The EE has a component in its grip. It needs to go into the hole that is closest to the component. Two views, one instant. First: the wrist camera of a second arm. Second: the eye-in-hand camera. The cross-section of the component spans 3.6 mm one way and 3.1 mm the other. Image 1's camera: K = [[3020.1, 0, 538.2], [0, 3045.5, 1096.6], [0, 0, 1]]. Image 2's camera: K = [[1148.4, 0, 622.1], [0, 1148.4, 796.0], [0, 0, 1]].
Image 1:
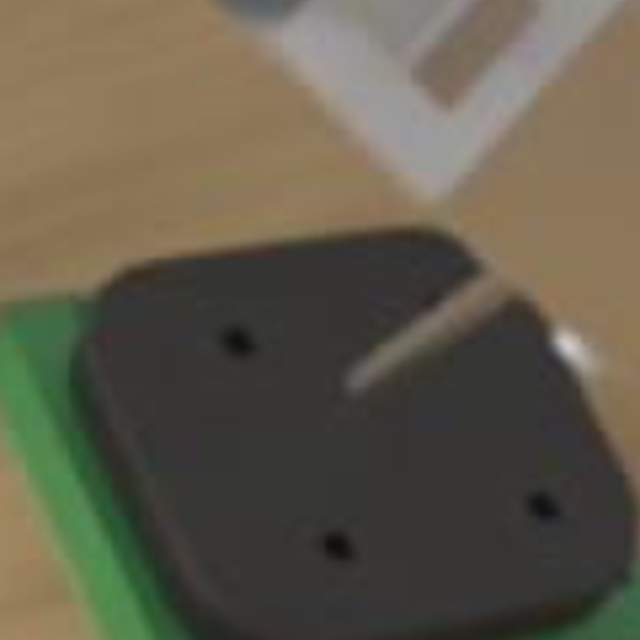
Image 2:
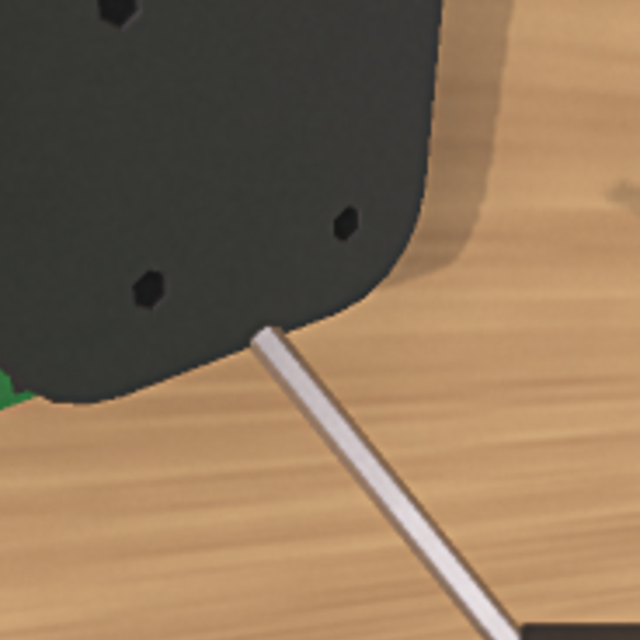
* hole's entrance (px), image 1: [339, 545]
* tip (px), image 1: [361, 384]
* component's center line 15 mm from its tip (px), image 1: [429, 334]
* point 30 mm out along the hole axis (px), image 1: [433, 368]
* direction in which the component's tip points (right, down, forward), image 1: [-0.49, 0.12, 0.86]
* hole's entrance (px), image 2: [151, 290]
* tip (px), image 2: [263, 336]
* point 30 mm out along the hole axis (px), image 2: [348, 454]
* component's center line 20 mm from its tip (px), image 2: [397, 504]
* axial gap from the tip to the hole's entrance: 19.1 mm
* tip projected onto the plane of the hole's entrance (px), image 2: [134, 231]
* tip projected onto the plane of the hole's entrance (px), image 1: [305, 495]
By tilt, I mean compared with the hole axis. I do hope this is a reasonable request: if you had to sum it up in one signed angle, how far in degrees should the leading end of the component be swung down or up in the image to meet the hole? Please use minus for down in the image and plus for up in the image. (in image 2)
-12°
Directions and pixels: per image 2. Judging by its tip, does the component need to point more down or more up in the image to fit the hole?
down
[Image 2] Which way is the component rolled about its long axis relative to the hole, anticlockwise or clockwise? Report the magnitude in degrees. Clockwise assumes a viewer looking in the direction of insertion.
Hard to tell from this view: somewhere between 20° clockwise and 10° anticlockwise. I'd look again from closer, or from another side.
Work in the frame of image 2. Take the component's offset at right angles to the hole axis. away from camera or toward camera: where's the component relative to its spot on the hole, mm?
toward camera, 5.8 mm
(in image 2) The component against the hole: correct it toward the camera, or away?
away
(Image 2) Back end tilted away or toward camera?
away
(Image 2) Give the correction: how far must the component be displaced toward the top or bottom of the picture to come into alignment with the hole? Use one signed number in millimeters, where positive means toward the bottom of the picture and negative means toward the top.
+3.5 mm
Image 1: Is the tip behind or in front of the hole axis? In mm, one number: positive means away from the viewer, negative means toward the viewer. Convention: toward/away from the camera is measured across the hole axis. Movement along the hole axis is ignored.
+3.8
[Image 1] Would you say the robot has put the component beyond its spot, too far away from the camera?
Yes
